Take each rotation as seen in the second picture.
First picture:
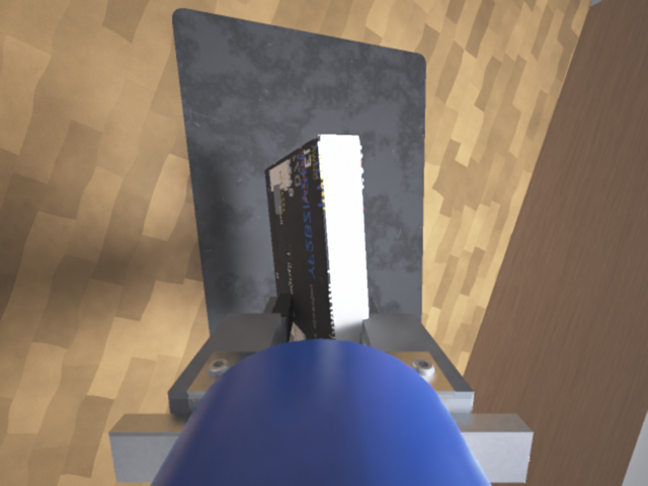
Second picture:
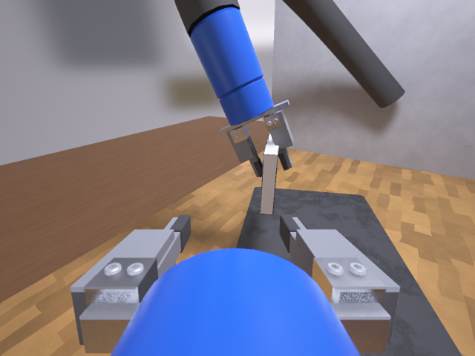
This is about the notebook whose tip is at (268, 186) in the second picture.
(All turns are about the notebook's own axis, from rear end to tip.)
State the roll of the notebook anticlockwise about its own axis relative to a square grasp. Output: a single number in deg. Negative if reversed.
-24

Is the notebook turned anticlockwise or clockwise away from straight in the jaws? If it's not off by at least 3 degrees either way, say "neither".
clockwise
